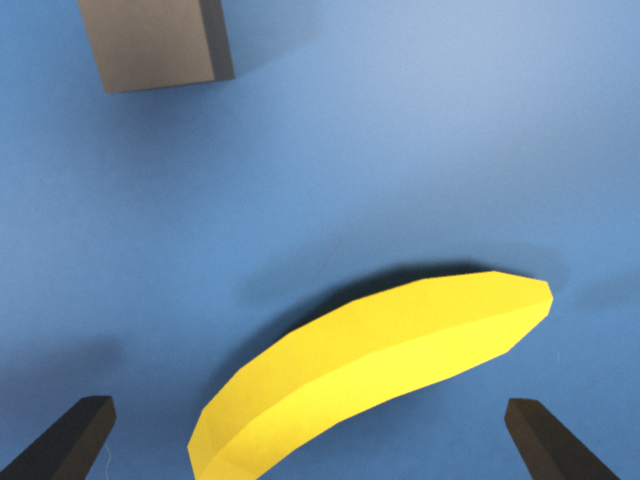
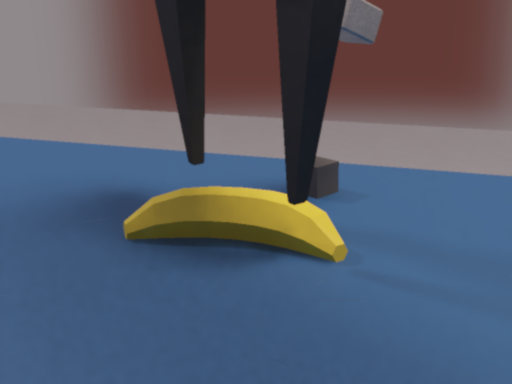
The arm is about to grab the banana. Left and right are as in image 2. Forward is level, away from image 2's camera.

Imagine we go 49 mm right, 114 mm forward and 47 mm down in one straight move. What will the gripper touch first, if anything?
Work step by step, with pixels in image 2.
Path of the gripper's tip: [241, 181] to [306, 194]
Height above the table: 34 mm to -13 mm
After 22 mm, a finger hits the banana at [301, 205].
Answer: The banana
